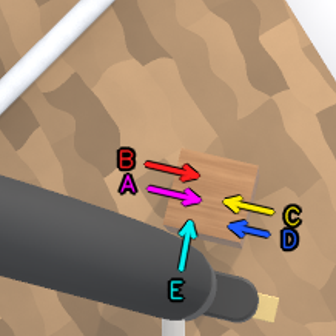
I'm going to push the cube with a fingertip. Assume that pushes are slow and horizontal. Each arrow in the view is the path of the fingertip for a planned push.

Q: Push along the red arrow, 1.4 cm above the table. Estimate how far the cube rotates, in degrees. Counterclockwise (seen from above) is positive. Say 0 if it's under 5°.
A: -15
